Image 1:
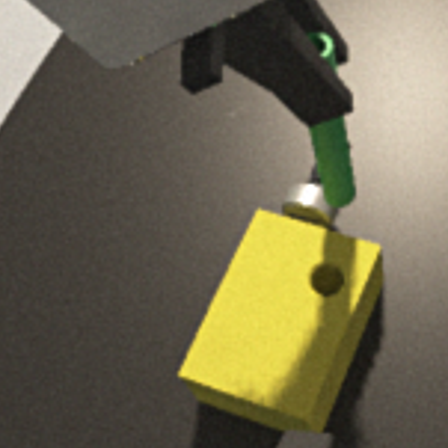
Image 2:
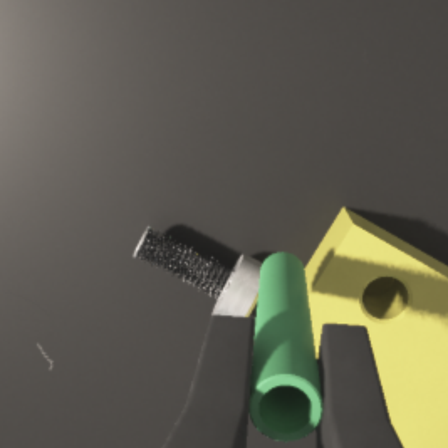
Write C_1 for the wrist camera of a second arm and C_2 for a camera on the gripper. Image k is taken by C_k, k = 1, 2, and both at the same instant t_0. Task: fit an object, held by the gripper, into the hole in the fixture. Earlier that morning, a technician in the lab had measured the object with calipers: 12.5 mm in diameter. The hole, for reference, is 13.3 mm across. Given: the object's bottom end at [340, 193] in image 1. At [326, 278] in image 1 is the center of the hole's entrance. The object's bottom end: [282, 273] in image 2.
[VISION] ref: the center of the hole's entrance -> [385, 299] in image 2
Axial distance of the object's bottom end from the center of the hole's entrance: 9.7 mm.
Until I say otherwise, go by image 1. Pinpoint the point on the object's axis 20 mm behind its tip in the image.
[334, 164]

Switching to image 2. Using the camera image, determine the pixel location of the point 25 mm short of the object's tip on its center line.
[283, 301]

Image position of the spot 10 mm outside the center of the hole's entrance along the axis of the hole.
[391, 309]

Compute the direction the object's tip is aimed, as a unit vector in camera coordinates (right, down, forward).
[0.09, -0.28, 0.96]

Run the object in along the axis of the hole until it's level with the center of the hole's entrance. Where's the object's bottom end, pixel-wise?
[282, 265]

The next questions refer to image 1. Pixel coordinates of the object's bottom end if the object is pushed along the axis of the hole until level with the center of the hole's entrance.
[342, 207]

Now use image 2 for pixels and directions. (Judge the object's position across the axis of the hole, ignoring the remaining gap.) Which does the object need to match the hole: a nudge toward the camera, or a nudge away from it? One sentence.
It needs a nudge away from the camera.

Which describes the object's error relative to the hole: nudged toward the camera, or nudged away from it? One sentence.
It's nudged toward the camera.

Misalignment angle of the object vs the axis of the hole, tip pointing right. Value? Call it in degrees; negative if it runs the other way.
1

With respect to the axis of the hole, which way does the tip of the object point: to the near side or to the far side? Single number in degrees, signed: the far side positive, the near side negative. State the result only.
-1

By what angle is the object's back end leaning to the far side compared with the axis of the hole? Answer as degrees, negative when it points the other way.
1
